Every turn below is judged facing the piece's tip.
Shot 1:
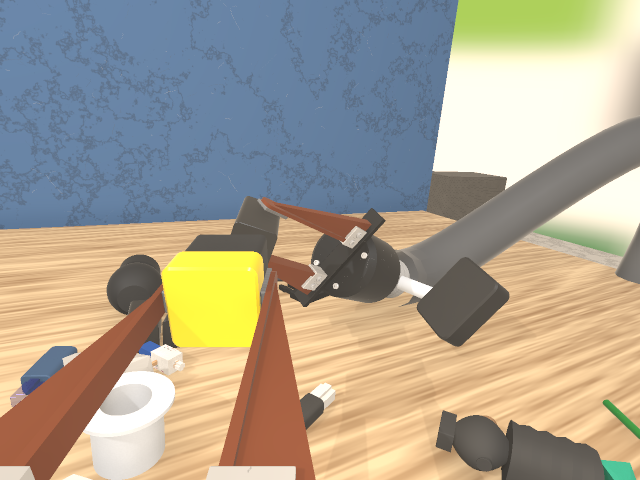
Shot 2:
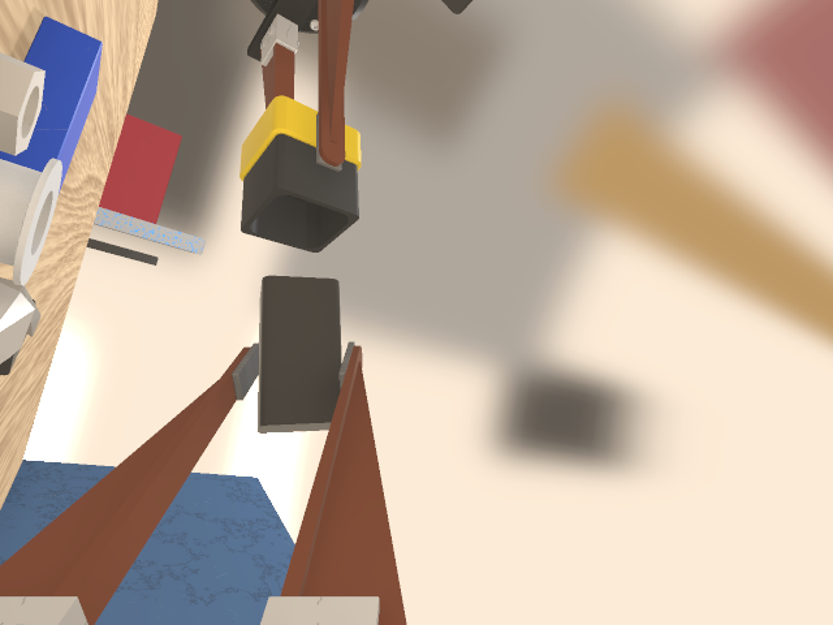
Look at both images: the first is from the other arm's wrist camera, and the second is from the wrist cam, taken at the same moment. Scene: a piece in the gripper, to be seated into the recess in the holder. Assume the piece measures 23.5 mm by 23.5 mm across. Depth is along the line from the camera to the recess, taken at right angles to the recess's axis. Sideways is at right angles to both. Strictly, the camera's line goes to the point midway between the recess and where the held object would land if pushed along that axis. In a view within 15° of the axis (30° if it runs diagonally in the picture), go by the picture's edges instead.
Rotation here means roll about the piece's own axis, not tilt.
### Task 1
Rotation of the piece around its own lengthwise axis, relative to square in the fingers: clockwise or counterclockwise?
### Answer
counterclockwise

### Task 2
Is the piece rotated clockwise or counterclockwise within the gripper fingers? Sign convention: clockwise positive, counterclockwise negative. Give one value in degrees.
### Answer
-20
